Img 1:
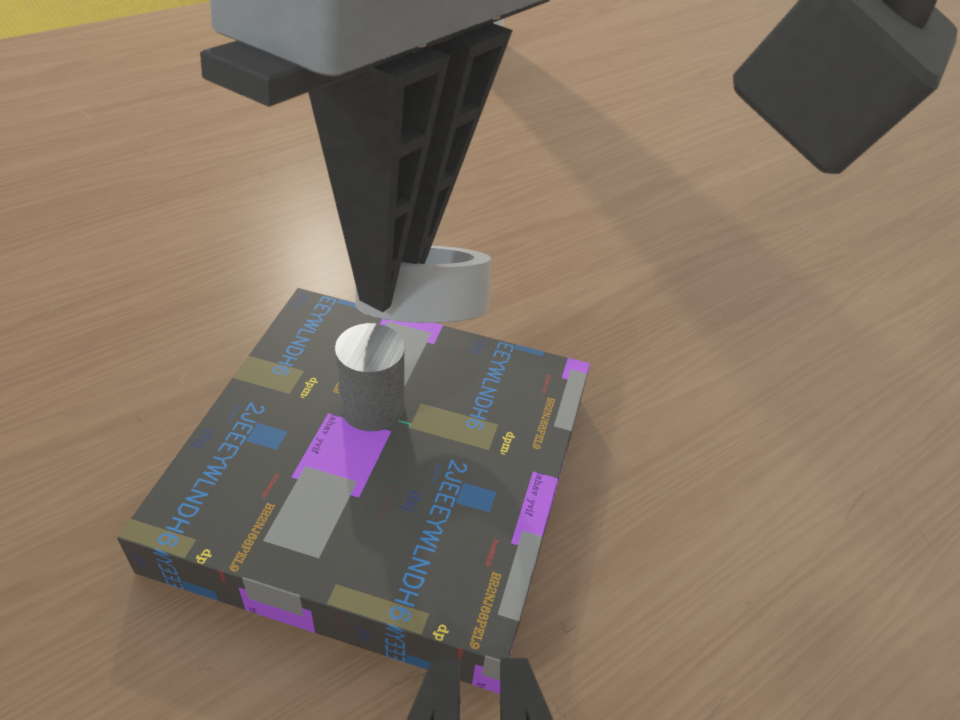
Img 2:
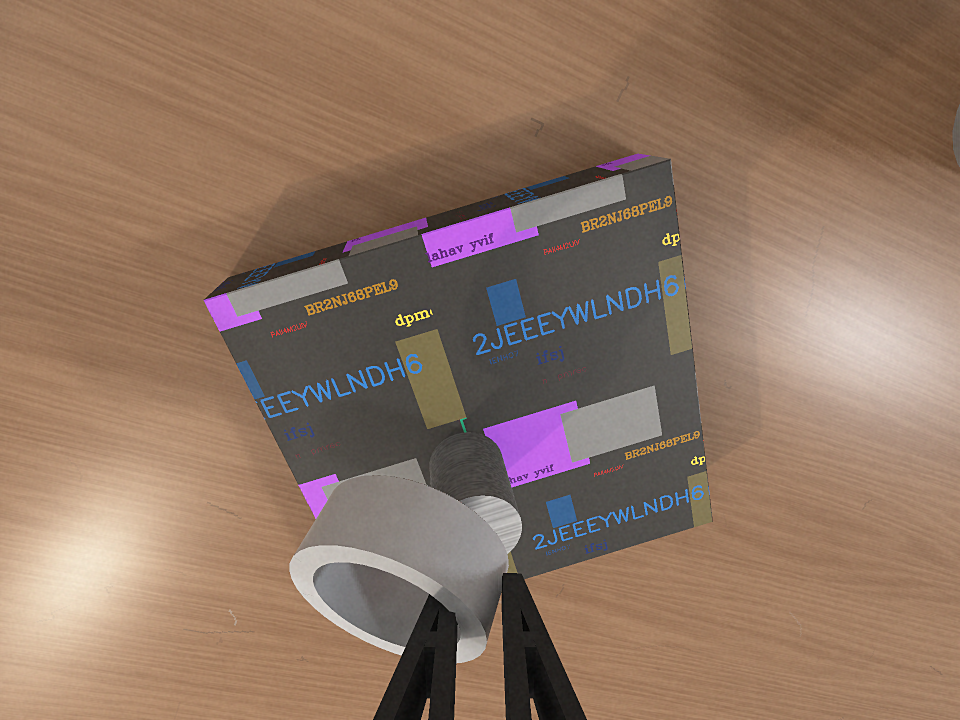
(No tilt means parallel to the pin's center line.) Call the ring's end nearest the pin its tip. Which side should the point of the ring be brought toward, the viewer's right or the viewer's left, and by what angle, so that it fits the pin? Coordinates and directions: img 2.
The viewer's left, 25°

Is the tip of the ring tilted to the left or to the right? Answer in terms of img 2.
The tip is tilted to the right.

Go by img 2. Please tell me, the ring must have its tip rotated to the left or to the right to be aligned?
To the left.

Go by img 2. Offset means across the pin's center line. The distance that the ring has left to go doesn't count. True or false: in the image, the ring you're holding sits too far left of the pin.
True

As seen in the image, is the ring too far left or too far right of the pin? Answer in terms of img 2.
Too far left

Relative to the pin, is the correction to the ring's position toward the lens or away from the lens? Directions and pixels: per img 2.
Away from the lens

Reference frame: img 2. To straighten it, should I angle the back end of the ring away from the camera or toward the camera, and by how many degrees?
Toward the camera, 16 degrees

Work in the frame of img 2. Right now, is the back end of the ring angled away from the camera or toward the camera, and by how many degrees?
Away from the camera, 16 degrees

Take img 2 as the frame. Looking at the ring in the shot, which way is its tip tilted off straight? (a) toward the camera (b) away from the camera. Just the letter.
a
